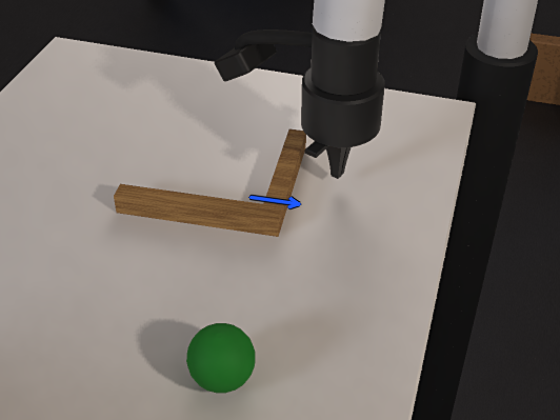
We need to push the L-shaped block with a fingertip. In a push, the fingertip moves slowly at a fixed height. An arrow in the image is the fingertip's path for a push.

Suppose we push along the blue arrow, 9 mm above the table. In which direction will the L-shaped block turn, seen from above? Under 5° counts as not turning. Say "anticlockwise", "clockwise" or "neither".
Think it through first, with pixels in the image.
The push goes from (250, 197) to (298, 203).
In the image, it goes mostly right.
The center of mass is at (236, 193).
The push's line passes through the center of mass.
Pushing right, through the center of mass, slides it with almost no turn.
Answer: neither
